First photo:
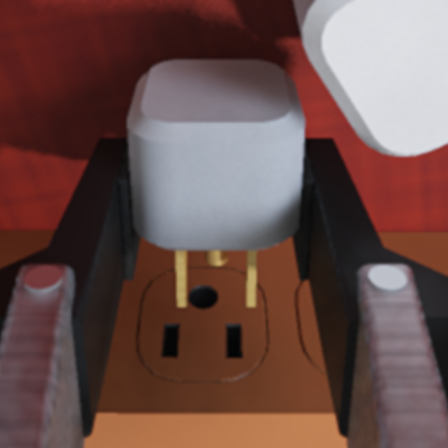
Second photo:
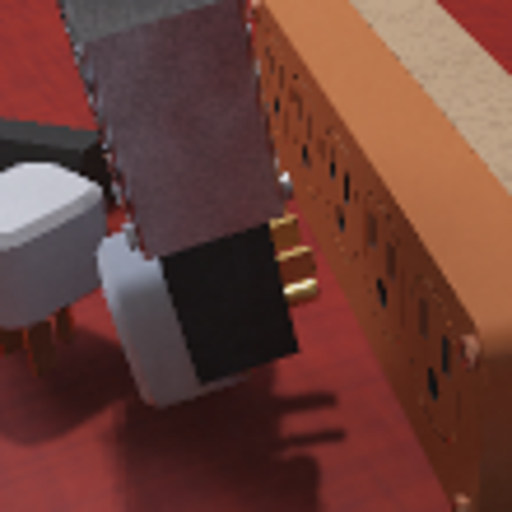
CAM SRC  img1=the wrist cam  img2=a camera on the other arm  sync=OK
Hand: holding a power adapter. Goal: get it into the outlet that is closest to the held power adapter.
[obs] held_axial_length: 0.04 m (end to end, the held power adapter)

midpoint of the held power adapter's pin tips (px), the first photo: (216, 279)
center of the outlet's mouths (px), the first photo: (202, 319)
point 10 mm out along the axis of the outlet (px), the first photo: (202, 285)
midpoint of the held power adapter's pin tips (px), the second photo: (311, 265)
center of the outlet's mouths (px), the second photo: (382, 268)
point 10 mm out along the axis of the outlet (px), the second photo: (334, 276)
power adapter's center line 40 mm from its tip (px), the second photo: (121, 327)
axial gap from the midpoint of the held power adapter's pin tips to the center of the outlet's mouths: 14.0 mm
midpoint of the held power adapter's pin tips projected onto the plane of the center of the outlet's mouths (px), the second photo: (378, 254)
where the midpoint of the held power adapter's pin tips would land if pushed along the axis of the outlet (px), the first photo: (216, 327)

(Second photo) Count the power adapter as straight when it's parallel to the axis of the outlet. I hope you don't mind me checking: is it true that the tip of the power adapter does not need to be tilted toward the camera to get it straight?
Yes

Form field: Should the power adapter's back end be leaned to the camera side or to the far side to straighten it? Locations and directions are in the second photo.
The back end should be leaned 5° to the camera side.

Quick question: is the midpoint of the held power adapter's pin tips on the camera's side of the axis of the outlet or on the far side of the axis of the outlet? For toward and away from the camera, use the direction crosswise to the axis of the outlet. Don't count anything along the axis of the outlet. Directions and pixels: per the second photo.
far side

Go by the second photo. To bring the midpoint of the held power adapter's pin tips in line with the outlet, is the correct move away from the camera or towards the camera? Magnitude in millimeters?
towards, 1.3 mm

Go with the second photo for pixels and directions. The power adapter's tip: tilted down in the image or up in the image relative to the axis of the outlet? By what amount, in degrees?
up, 8°

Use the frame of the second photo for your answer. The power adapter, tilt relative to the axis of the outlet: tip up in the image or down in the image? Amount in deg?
up, 8°

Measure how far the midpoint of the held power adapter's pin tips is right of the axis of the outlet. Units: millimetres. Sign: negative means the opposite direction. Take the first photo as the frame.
2.8

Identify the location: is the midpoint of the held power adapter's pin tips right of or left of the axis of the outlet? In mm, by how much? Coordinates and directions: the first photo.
right, 2.8 mm

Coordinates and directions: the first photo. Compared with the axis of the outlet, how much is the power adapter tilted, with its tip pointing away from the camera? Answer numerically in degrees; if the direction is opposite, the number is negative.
-9
